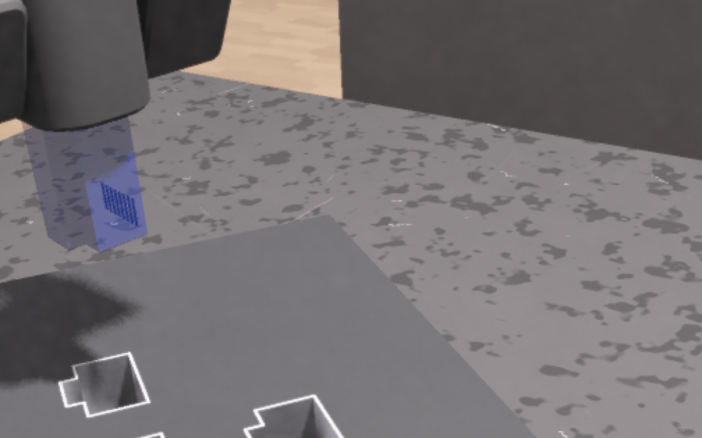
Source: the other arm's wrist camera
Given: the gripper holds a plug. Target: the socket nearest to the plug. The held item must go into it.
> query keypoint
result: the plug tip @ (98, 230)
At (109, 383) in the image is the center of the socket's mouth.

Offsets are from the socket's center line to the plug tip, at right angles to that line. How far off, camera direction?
3.3 mm too far from the camera.
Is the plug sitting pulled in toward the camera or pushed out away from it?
Pushed out away from the camera, 3.3 mm.
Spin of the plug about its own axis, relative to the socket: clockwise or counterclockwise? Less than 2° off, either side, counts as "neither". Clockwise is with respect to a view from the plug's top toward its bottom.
Counterclockwise
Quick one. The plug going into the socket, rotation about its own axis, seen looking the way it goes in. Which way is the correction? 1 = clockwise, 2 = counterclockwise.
1
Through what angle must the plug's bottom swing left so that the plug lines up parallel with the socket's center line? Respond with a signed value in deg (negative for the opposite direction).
0
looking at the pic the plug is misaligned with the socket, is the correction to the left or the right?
to the left
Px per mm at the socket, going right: 7.9
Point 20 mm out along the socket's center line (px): (79, 240)
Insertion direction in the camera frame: [0.07, 0.81, 0.59]
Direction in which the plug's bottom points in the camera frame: [0.07, 0.81, 0.59]
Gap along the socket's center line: 19.4 mm
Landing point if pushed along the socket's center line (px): (126, 367)
